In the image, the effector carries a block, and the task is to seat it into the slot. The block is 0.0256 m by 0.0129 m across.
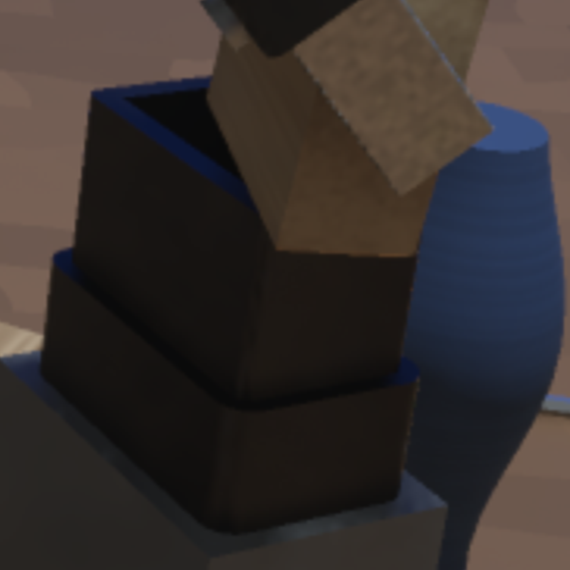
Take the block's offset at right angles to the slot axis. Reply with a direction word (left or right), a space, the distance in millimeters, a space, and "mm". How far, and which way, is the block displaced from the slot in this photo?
right 5.2 mm
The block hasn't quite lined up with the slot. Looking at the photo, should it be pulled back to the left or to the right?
It should be pulled back to the left.
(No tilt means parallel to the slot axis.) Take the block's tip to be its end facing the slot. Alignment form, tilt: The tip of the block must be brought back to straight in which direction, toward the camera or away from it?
The tip must be brought back 7° toward the camera.
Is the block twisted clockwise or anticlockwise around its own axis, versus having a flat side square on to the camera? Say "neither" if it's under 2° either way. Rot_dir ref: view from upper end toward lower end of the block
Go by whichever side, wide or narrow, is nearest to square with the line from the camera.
Anticlockwise
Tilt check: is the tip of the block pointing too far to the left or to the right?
left
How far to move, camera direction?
13.1 mm away from the camera.
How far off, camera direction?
13.1 mm too close to the camera.
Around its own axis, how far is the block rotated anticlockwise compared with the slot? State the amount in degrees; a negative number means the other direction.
-19
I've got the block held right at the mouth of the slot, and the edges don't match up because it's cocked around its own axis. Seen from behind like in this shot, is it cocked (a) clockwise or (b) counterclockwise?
a
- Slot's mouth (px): (253, 140)
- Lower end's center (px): (303, 180)
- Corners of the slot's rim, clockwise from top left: (122, 97), (235, 84), (394, 186), (274, 204)
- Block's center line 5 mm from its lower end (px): (315, 135)
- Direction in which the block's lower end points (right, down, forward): [-0.14, 0.88, 0.46]
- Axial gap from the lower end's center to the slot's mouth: 2.1 mm
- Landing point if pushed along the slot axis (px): (300, 201)
